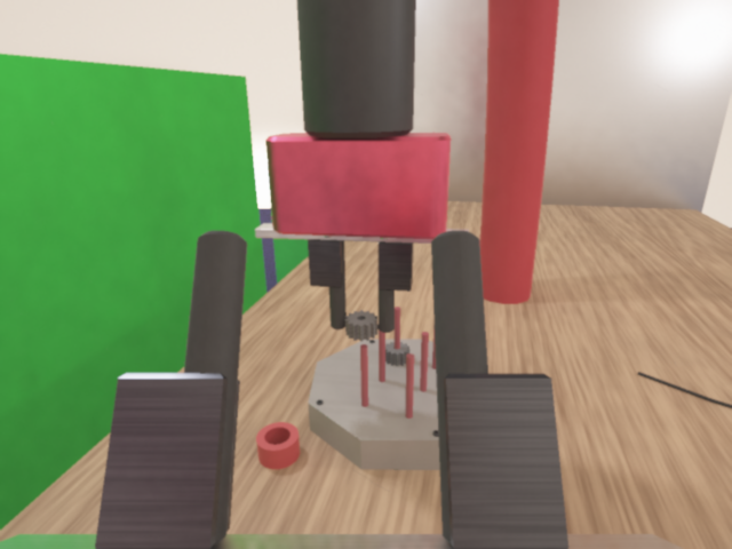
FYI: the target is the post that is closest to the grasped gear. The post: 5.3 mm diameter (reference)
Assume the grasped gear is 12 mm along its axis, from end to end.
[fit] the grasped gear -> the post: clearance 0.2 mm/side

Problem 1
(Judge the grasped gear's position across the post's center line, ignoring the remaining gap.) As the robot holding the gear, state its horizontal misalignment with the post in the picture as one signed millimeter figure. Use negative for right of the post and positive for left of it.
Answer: +1.2 mm
